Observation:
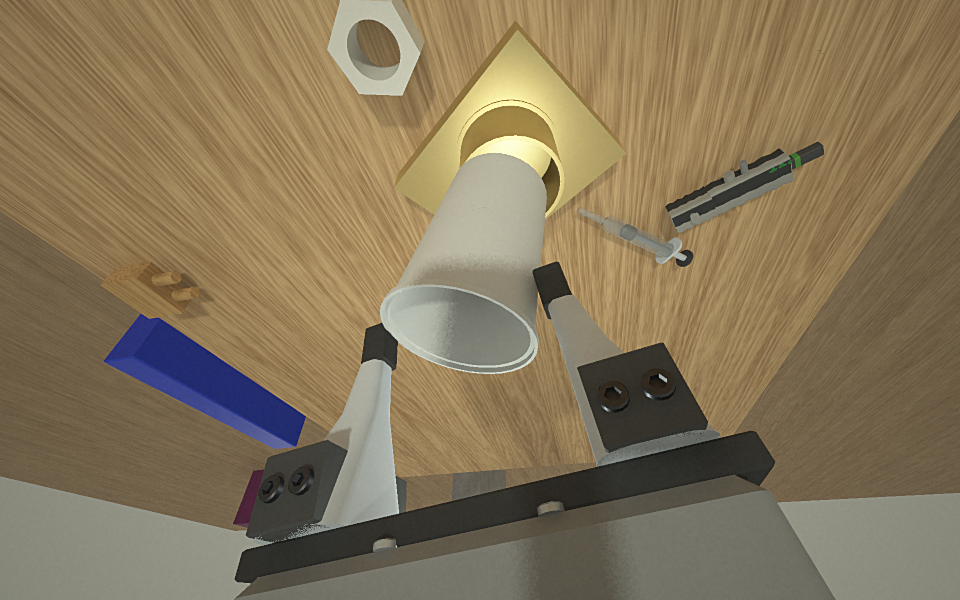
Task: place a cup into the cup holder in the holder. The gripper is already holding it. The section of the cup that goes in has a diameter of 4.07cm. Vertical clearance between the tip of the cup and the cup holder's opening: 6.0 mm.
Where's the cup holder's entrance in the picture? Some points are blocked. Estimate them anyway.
(510, 188)

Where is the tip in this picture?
(499, 196)

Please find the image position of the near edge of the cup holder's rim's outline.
(507, 140)

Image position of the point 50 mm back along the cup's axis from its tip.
(472, 285)

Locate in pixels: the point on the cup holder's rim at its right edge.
(560, 183)

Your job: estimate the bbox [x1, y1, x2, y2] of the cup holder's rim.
[462, 140, 560, 227]

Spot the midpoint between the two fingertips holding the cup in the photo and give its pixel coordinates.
(461, 303)

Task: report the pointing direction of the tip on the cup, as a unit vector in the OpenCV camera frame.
[0.22, -0.79, 0.58]

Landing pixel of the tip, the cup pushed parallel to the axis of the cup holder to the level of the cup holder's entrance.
(498, 188)

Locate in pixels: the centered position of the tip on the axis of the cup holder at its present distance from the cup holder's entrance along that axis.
(511, 196)

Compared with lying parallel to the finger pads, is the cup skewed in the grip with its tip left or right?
right

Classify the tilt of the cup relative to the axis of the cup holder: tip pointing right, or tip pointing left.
right

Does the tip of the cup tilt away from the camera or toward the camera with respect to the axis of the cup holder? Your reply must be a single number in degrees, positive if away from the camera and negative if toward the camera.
-3

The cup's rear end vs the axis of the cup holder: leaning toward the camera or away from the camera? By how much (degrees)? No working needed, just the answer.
away, 3°
